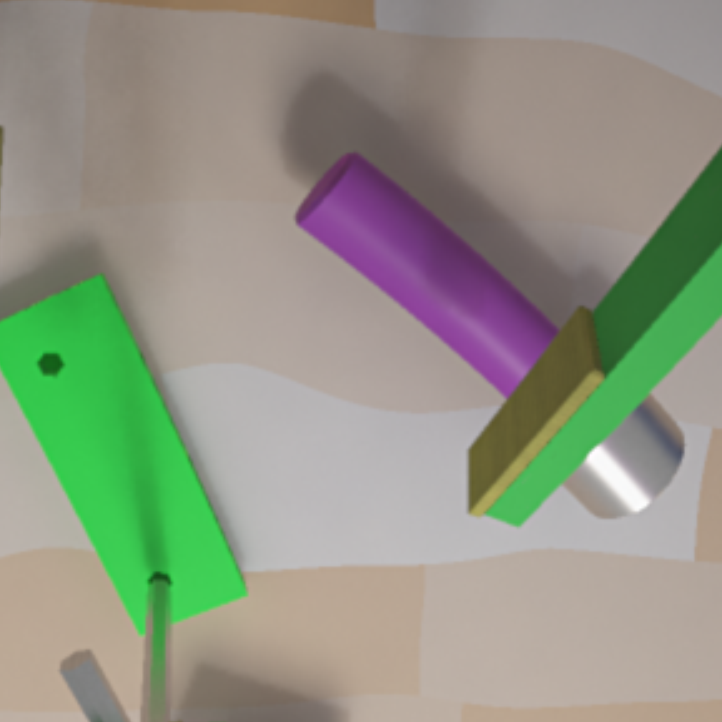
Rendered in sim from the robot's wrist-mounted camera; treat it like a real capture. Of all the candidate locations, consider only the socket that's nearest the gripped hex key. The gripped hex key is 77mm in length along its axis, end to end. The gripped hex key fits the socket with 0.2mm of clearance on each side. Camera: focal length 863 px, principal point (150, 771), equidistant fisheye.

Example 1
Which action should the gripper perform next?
It's lined up and straight, so guide it straight in.

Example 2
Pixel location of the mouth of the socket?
(159, 582)

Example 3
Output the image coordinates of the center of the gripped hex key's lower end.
(159, 588)

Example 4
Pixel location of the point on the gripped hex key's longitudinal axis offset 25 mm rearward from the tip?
(157, 641)

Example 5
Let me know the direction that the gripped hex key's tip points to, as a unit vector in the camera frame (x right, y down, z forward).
[0.02, -0.60, 0.80]

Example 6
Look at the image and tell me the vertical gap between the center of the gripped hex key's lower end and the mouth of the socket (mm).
4

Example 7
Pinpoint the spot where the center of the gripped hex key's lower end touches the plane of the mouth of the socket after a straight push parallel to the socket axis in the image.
(159, 582)
